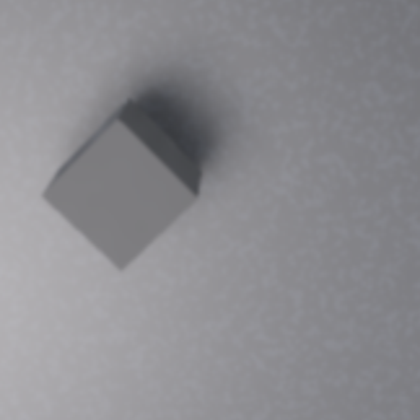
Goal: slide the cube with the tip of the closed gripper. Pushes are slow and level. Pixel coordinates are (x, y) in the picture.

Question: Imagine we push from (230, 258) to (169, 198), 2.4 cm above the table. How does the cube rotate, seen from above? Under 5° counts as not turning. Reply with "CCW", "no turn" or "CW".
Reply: CCW
